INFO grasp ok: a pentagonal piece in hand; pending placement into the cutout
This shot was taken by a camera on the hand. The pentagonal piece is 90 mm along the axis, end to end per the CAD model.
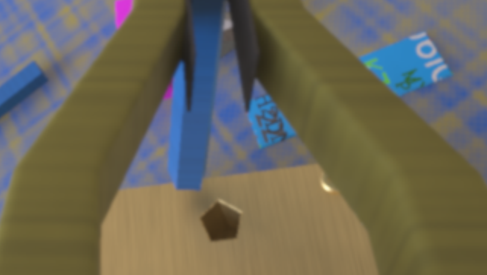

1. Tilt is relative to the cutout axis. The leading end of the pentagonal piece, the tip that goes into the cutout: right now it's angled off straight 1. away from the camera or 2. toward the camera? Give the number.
2
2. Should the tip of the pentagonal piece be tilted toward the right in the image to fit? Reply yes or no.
yes
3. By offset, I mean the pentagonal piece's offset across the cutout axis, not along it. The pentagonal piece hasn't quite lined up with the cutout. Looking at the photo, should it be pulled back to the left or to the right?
It should be pulled back to the right.
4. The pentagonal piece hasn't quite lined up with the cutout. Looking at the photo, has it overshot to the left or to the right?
It has overshot to the left.
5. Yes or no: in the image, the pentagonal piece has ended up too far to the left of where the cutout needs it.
Yes
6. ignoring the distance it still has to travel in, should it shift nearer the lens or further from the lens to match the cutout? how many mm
nearer the lens, 11 mm
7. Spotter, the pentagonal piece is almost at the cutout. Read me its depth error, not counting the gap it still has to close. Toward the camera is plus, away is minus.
-11 mm
